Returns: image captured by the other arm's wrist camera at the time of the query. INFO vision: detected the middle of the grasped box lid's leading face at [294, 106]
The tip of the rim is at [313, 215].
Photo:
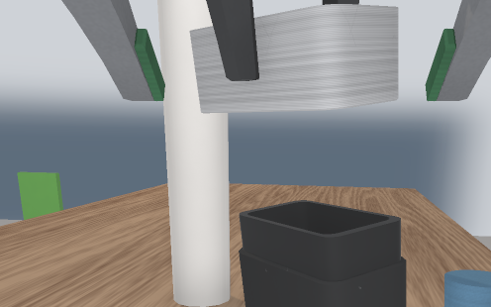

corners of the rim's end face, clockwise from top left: [234, 213], [302, 199], [407, 218], [330, 238]
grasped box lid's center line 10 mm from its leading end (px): [291, 63]
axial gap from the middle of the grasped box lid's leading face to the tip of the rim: 28 mm
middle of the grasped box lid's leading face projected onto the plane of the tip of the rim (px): [302, 216]
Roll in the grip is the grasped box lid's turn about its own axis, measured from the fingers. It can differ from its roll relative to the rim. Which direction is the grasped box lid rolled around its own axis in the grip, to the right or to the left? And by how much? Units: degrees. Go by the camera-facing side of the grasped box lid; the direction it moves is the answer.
0°
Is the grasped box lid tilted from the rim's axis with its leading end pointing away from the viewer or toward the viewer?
away
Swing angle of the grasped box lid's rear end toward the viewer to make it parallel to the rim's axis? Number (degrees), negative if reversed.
-2
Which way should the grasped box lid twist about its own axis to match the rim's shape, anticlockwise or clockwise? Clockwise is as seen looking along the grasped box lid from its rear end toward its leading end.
clockwise
